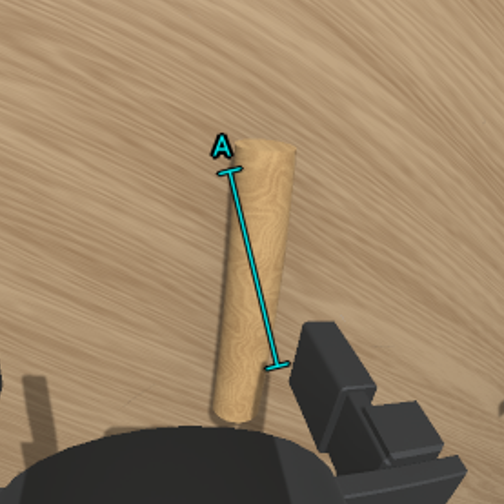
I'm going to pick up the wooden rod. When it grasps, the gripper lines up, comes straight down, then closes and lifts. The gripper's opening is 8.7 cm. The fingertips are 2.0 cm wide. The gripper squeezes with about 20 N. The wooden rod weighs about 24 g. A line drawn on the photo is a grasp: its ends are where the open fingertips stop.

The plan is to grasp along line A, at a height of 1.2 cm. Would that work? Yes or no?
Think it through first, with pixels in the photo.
Open fingertips: (229, 171) and (277, 366)
Way in: a finger hits the wooden rod at (266, 163).
Answer: No
